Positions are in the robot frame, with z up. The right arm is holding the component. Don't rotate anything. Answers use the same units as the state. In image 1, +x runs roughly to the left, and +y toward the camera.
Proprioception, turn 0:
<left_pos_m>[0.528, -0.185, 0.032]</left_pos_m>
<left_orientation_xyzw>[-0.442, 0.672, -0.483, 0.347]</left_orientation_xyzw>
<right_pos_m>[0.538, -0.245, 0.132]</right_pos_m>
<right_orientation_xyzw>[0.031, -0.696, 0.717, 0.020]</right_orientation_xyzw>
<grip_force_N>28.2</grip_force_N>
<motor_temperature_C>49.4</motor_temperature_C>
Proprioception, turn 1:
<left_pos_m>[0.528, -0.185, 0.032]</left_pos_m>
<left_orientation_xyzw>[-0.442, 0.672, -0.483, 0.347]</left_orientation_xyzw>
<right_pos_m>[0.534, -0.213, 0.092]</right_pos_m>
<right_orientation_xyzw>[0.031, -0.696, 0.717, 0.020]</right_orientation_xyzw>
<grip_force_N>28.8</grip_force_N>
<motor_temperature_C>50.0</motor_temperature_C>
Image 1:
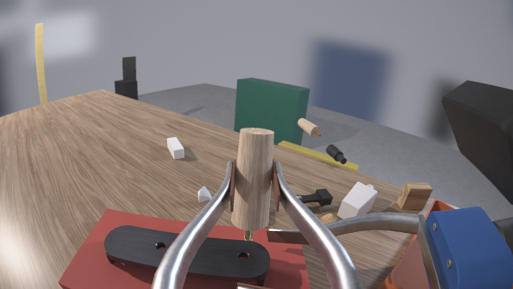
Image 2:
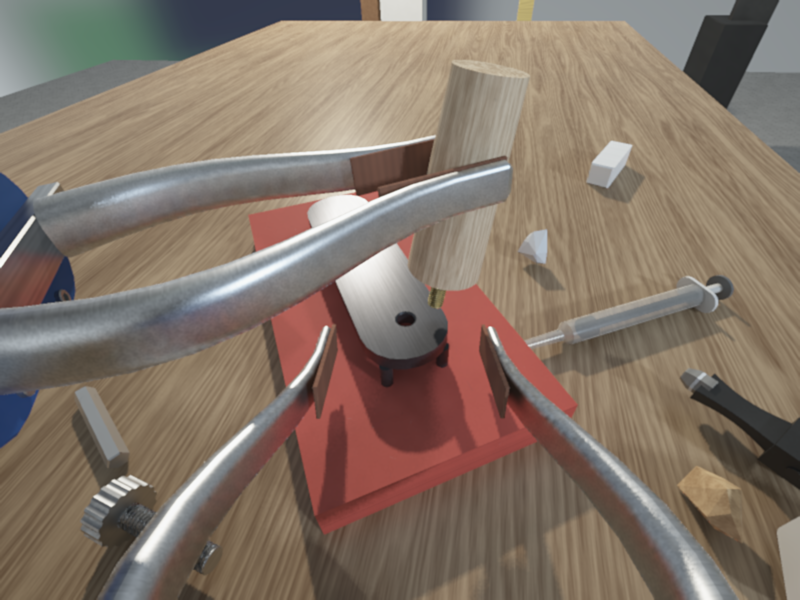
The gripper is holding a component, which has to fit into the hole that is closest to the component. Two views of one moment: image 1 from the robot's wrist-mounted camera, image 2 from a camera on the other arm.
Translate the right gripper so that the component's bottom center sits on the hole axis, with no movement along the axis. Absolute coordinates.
[0.537, -0.202, 0.092]
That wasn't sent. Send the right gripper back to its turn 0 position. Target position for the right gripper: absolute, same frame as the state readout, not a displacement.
[0.538, -0.245, 0.132]
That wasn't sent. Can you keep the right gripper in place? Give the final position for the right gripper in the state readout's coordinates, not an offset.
[0.534, -0.213, 0.092]
